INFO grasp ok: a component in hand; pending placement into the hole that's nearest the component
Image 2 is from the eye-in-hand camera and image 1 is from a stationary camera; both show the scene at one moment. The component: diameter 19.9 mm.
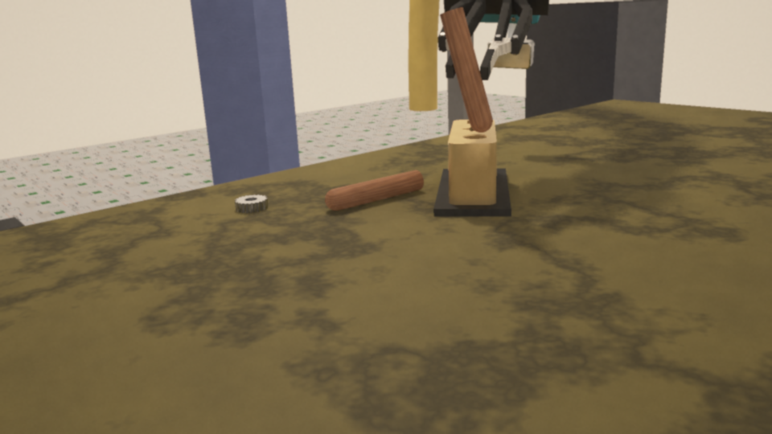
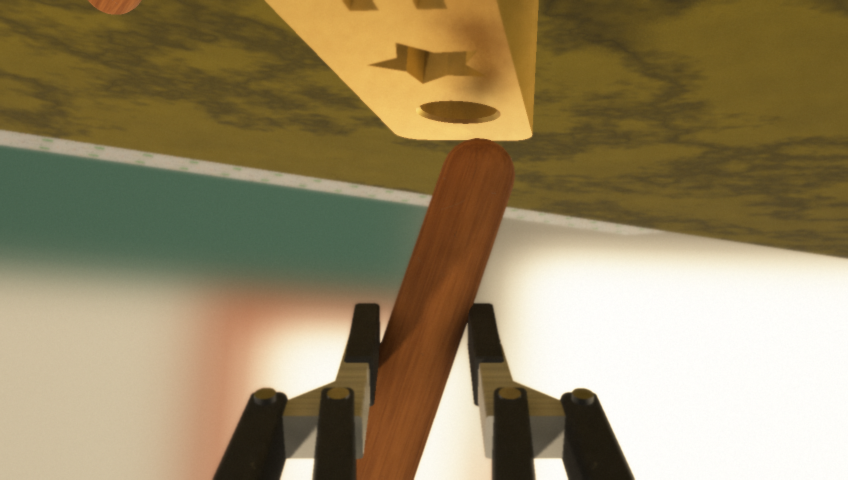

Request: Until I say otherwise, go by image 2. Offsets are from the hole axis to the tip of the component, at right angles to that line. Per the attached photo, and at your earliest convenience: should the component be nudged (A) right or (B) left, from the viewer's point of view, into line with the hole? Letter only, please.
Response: B
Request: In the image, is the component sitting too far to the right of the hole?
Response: Yes
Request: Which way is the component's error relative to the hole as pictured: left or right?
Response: Right
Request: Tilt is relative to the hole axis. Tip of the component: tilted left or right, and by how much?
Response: Right by 16°
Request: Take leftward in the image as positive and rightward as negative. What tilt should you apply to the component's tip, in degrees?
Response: 16°
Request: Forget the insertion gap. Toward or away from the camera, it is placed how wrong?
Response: Too far away from the camera
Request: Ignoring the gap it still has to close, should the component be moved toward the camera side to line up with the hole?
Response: Yes
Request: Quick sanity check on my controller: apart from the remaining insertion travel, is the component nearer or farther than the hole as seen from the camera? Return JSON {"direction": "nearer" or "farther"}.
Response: {"direction": "farther"}
